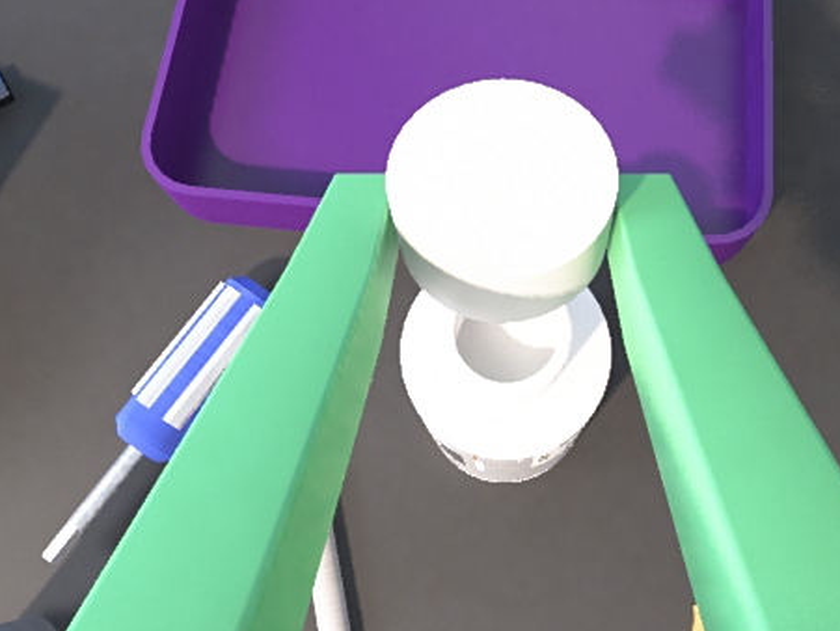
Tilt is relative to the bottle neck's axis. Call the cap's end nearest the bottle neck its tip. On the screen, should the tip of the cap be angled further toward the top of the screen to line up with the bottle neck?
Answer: Yes
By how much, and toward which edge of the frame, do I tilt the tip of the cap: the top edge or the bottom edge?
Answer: 8° toward the top edge
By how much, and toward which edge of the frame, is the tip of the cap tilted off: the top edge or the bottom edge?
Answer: 8° toward the bottom edge
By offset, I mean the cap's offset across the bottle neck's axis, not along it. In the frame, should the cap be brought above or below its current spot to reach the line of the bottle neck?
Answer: Below
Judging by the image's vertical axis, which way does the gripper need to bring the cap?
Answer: Down
